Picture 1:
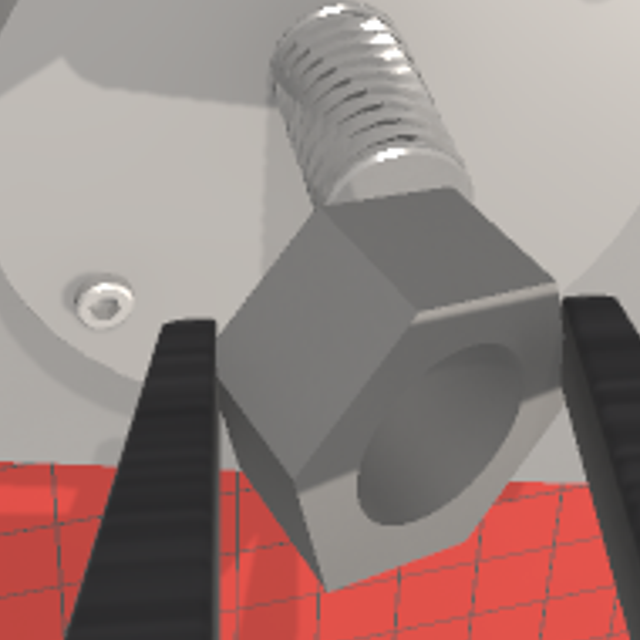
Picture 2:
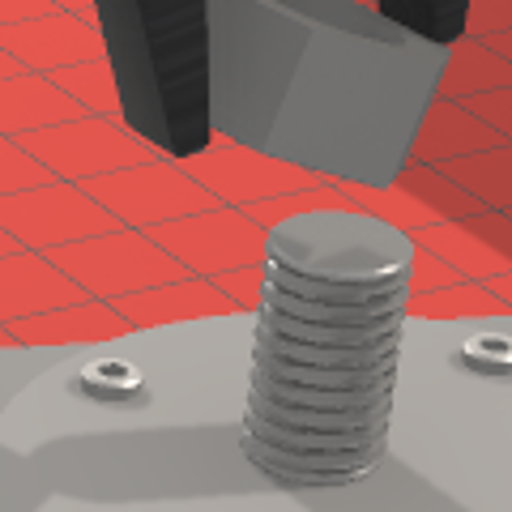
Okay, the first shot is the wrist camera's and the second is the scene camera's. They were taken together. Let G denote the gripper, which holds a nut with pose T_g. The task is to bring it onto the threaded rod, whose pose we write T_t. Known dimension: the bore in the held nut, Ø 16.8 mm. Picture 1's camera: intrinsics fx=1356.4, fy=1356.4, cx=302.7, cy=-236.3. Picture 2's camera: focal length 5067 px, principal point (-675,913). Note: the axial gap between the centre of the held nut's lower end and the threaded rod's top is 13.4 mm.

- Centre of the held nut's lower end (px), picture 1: (345,322)
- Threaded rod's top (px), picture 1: (399,214)
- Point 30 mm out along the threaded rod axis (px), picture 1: (508,484)
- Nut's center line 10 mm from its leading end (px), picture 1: (415,403)
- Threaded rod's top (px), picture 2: (341,241)
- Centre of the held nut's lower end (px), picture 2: (279,135)
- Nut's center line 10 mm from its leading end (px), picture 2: (317,45)
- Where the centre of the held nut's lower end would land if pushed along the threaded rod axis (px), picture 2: (264,250)
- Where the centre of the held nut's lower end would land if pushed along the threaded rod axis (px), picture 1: (310,214)

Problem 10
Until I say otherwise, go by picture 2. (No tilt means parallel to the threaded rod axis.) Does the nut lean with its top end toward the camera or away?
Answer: away

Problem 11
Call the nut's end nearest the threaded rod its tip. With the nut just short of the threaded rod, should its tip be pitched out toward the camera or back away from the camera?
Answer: Back away from the camera

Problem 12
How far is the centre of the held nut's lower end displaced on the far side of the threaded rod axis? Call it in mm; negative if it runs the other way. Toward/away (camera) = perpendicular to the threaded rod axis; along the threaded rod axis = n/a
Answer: -4.5

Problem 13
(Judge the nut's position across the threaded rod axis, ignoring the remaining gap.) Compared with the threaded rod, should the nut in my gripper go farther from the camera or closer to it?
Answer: It should go farther from the camera.

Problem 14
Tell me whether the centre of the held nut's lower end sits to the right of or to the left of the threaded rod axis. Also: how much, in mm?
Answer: Left, 7.8 mm

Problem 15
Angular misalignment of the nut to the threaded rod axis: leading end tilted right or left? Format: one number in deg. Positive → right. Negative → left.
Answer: -15

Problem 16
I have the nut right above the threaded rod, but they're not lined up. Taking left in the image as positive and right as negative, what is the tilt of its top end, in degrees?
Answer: -15°

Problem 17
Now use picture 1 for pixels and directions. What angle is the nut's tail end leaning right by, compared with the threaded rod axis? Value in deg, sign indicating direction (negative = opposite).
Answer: 20
